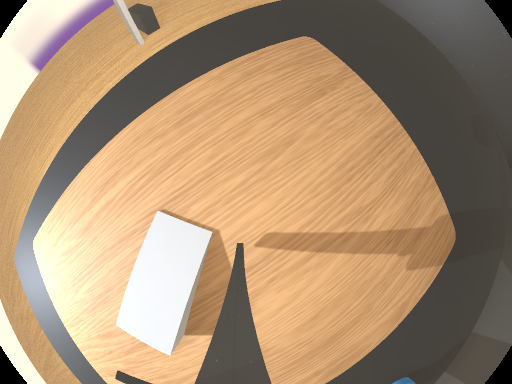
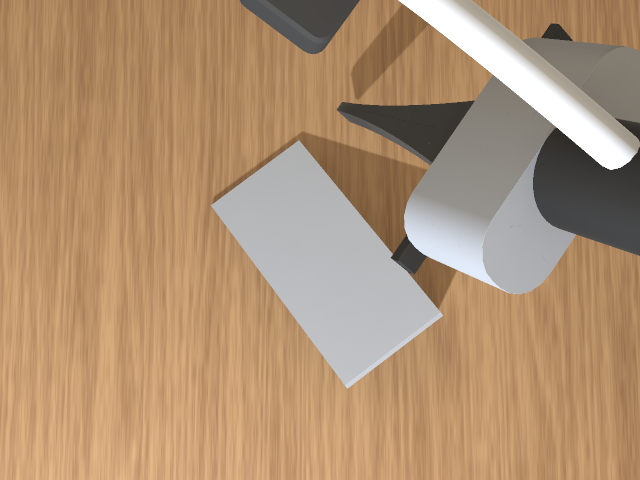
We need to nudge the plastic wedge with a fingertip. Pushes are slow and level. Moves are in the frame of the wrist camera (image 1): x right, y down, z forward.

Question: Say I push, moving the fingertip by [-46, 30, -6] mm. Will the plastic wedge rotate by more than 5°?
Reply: Yes.

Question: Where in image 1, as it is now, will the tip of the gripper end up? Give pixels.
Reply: [188, 278]
